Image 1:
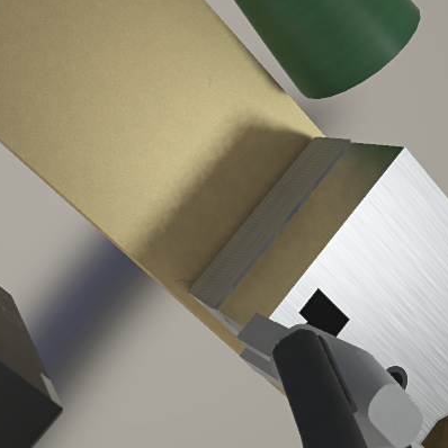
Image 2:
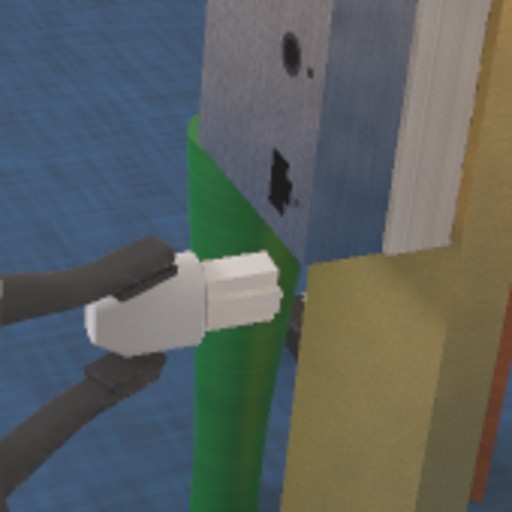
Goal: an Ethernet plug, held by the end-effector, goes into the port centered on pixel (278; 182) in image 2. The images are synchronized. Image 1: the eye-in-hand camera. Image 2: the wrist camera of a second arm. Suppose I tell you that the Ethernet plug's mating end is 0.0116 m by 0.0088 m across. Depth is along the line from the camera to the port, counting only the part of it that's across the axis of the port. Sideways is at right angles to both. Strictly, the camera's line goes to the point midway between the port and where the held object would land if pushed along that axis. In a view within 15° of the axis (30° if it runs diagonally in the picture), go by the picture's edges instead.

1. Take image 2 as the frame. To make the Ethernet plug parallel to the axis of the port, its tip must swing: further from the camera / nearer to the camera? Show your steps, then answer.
Tip at (270, 285)
30 mm back along its center line: (121, 310)
If it were straight, that would be at (123, 310)
The difference has a component of 2.8 px further from the camera
At about 1.61 px/mm, that's 2.8 / 1.61 = 1.7 mm
Its rear end leans asin(1.7 / 30) = 3° that way, so its tip points nearer to the camera
Answer: further
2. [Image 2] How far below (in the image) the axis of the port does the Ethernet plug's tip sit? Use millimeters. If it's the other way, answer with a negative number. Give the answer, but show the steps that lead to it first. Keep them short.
Tip at (270, 285), port at (278, 182)
Gap along the axis ≈ 7.0 mm
Pushed straight in, it lands at (303, 279)
Its miss has a component of 100.2 px toward the bottom of the picture
Scale that way ≈ 5.09 px/mm
Offset = 100.2 / 5.09 = 19.7 mm
Answer: +19.7
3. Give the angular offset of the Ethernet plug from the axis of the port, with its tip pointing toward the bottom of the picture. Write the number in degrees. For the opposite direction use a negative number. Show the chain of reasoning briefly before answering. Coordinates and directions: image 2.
Tip at (270, 285)
30 mm back along its center line: (121, 310)
If it were straight, that would be at (123, 310)
The difference has a component of 0.0 px toward the bottom of the picture
At about 5.38 px/mm, that's 0.0 / 5.38 = 0.0 mm
Its rear end leans asin(0.0 / 30) = 0° that way
Answer: 0
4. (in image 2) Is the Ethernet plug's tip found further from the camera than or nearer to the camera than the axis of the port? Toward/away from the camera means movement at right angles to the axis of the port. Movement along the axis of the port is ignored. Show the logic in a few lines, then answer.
Image 2: tip at (270, 285), port at (278, 182)
Image 1: tip at (262, 342), port at (324, 316)
Let g be the gap along the axis, d the offset away from image 2's camera, and s the offset downward in image 2
s ≈ 19.7 mm
In image 2 it looks 4.3 mm out along the axis: 0.91 g + 0.41 d - 0.02 s = 4.3
In image 1 it looks 10.5 mm across the axis (down is positive): -0.95 d + 0.32 s = 10.5
Solving: g = 7.1 mm, d = -4.4 mm
Answer: nearer
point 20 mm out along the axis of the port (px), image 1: (390, 349)
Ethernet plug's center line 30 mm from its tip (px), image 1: (367, 400)
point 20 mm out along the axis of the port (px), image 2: (184, 195)
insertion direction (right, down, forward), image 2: [0.91, -0.14, 0.38]
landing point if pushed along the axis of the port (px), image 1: (245, 330)
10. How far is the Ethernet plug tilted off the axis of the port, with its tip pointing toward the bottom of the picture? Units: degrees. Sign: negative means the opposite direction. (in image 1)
+3
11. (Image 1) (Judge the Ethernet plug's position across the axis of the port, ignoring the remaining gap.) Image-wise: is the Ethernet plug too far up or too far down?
Too far down
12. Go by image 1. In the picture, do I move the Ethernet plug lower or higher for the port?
Move it higher in the picture.
